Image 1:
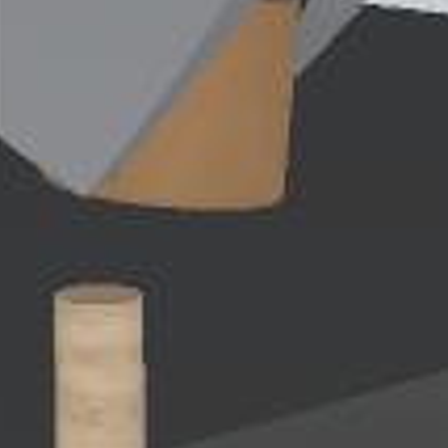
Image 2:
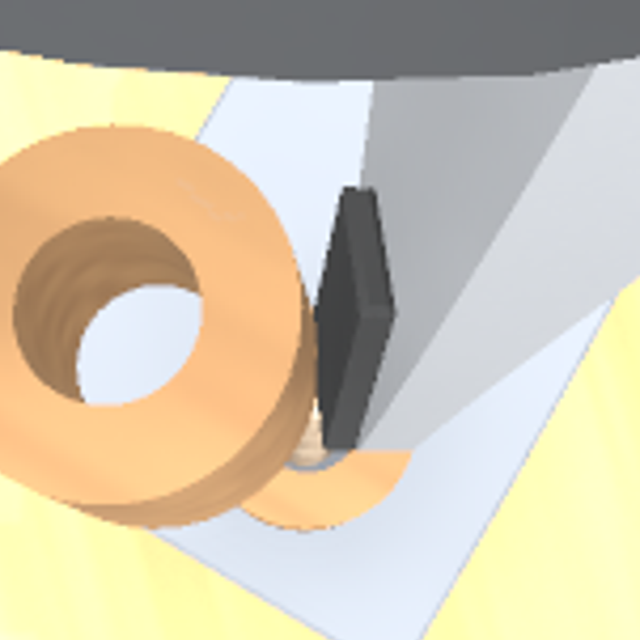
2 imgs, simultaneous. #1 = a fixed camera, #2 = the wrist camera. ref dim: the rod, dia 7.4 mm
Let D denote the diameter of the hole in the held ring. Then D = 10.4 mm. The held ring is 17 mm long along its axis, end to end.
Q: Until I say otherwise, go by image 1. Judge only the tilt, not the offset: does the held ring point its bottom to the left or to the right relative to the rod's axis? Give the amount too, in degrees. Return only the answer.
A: Left, 6°

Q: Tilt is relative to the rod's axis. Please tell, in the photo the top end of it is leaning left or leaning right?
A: right

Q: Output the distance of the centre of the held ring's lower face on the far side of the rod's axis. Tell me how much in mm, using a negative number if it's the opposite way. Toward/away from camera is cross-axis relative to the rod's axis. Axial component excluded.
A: +9

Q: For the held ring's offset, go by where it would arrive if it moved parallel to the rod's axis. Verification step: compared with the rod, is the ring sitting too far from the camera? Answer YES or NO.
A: YES

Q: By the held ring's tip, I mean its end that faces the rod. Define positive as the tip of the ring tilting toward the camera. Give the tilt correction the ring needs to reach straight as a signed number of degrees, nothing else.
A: -2

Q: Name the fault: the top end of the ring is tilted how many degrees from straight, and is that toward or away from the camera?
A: 2 degrees away from the camera
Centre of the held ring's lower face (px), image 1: (161, 186)
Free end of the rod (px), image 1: (98, 295)
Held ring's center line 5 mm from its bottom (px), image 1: (166, 129)
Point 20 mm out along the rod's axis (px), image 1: (95, 57)
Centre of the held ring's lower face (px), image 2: (156, 364)
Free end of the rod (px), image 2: (320, 364)
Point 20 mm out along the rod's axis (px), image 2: (330, 324)
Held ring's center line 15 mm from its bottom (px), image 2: (114, 319)
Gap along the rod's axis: 7 mm
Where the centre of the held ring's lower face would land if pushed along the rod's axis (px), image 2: (164, 376)
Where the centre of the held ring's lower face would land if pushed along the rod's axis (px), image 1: (162, 270)

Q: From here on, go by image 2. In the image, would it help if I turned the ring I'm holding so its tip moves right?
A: No

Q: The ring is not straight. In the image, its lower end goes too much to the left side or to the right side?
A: right
